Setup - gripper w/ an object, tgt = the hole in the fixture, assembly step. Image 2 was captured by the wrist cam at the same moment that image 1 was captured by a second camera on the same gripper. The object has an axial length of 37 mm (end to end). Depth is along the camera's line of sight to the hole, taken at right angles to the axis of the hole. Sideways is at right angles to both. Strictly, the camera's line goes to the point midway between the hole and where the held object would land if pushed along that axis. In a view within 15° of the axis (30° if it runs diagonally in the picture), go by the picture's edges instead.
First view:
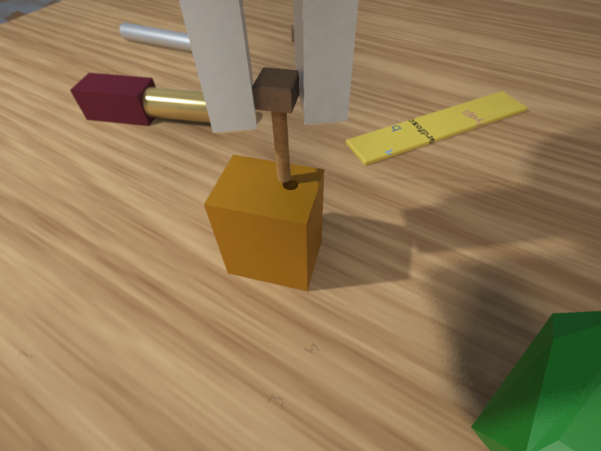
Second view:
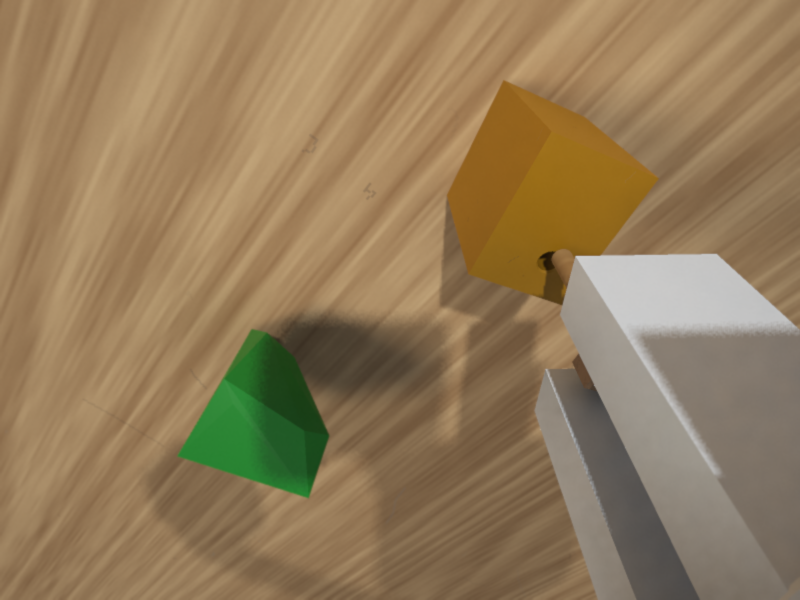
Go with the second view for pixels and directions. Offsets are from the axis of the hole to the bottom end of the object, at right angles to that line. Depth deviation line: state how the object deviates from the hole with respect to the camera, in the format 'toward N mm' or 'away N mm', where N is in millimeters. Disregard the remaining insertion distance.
toward 0.6 mm

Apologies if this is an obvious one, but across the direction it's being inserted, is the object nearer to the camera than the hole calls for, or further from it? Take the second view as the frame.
nearer
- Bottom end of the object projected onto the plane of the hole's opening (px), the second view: (559, 254)
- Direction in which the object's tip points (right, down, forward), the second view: [-0.04, -0.60, 0.80]
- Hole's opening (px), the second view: (549, 262)
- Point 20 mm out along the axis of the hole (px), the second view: (579, 317)
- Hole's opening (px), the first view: (291, 184)
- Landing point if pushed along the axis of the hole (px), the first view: (284, 180)
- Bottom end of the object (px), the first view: (284, 178)
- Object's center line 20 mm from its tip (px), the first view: (280, 130)
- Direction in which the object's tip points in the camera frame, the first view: [0.02, 0.63, 0.78]
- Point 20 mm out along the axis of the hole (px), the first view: (288, 136)
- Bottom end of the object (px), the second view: (561, 256)
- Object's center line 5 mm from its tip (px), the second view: (568, 269)
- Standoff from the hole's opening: 1.1 mm

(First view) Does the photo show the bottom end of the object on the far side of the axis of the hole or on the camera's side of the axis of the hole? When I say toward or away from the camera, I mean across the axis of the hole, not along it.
Far side

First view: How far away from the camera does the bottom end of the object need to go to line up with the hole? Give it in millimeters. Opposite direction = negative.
-1.8
